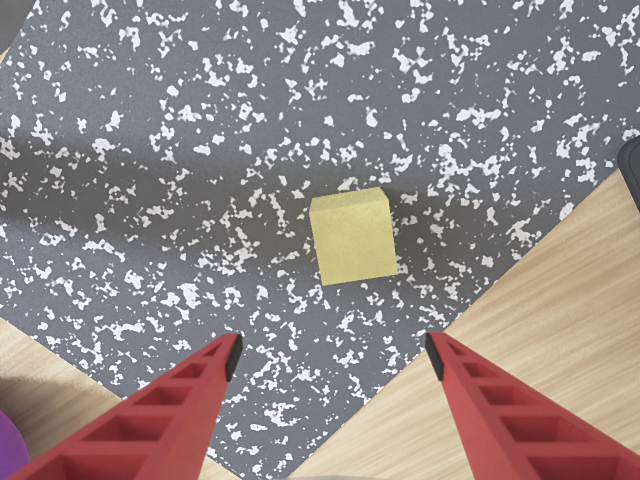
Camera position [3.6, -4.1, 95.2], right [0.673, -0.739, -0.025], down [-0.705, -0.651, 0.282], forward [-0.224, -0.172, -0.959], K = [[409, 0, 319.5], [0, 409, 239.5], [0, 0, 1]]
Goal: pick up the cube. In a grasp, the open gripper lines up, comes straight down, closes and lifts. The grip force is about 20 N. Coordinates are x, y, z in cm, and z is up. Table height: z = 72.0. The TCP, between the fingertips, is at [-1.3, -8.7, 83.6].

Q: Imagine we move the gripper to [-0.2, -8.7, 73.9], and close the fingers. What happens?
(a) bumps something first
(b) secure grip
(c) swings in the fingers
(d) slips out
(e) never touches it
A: b
